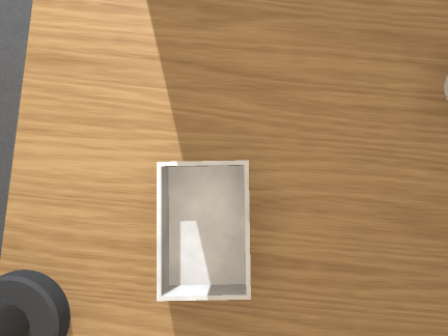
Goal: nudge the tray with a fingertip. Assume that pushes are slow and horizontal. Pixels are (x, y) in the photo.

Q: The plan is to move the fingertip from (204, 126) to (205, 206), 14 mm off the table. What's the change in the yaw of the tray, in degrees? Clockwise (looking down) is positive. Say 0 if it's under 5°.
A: 0
